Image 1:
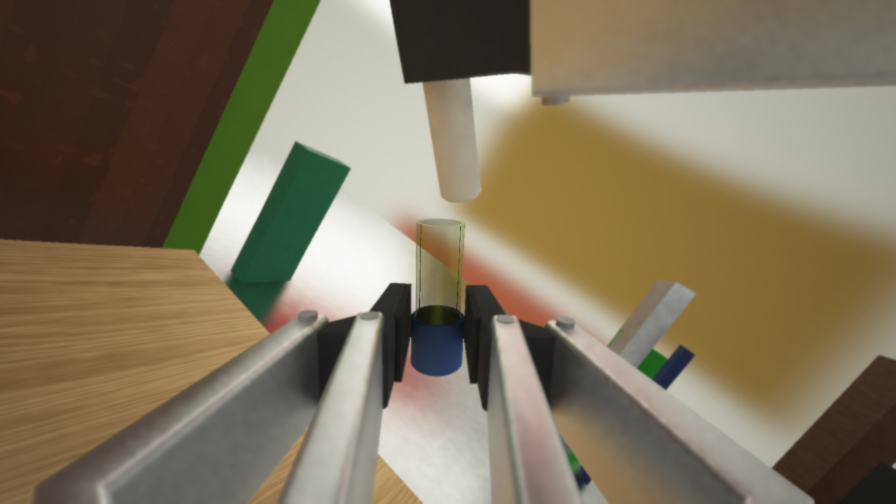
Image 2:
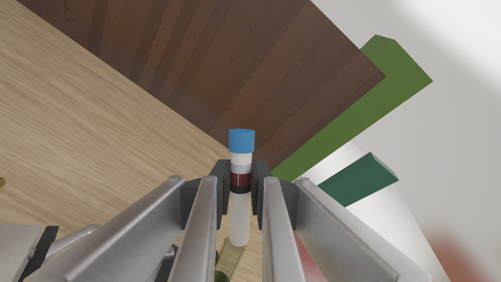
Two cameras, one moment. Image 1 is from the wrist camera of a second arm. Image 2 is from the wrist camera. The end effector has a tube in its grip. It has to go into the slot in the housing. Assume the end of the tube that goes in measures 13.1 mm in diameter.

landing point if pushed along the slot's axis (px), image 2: (233,252)
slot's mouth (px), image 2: (235,244)
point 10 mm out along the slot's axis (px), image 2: (240,233)
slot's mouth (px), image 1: (440,222)
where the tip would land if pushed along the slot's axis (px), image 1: (459,224)
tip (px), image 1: (460,194)

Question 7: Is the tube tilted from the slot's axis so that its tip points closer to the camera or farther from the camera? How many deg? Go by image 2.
5° farther

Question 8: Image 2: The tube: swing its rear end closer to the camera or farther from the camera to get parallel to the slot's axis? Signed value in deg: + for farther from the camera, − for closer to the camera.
5

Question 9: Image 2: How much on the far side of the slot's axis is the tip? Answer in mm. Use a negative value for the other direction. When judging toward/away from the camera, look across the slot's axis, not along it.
-7.2

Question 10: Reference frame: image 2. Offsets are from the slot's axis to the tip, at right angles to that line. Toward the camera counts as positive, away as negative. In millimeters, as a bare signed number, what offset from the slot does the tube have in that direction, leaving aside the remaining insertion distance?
7.2

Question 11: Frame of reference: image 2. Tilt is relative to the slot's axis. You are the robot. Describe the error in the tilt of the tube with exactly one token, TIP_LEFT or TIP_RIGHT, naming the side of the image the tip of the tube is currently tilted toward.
TIP_RIGHT

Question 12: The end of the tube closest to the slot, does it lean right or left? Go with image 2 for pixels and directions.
It leans right.
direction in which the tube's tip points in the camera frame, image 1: [0.14, 0.84, 0.52]
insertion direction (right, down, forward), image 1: [-0.04, 0.97, 0.25]
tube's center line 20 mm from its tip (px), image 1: (452,131)
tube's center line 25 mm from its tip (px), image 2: (239,206)
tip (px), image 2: (239,240)
